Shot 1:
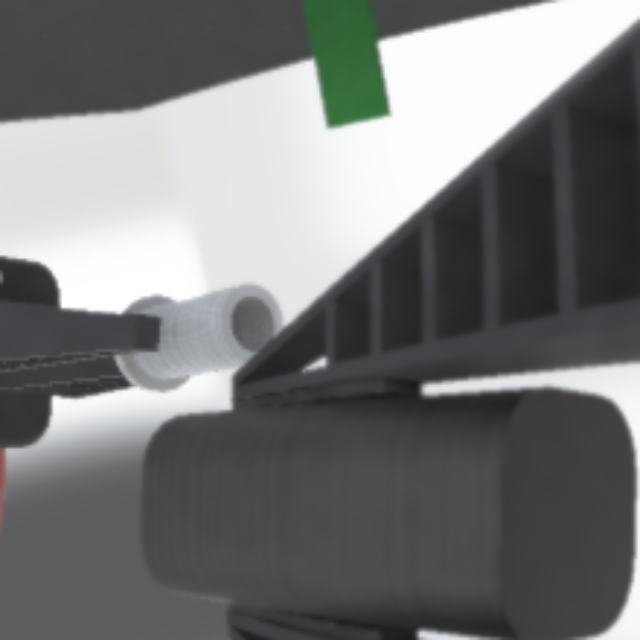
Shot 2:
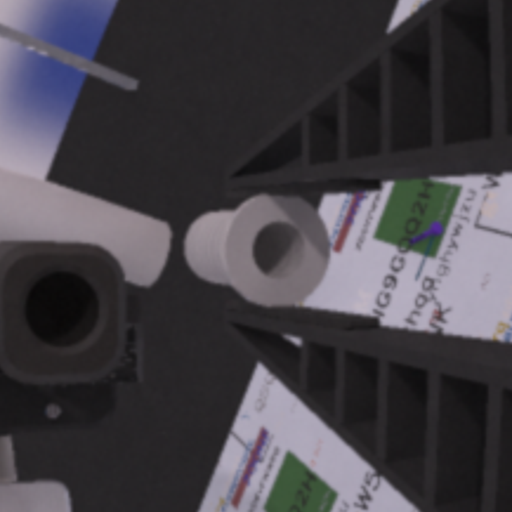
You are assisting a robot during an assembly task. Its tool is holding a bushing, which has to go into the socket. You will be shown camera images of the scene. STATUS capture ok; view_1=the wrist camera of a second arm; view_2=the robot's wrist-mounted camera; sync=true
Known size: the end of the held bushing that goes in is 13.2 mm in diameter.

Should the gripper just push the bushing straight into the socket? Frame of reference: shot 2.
No. Move the bushing 28.3 mm left and 11.4 mm down in the image. Then guide it straight in.
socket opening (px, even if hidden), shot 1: [214, 501]
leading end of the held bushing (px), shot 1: [253, 324]
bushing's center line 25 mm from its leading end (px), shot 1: [163, 342]
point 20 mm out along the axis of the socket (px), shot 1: [139, 499]
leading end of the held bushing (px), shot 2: [218, 247]
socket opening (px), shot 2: [63, 310]
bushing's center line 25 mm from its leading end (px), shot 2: [271, 249]
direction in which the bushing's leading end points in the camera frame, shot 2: [-0.38, -0.02, 0.92]
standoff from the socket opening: 5.8 mm
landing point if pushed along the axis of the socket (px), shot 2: [208, 246]
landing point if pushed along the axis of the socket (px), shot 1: [277, 319]
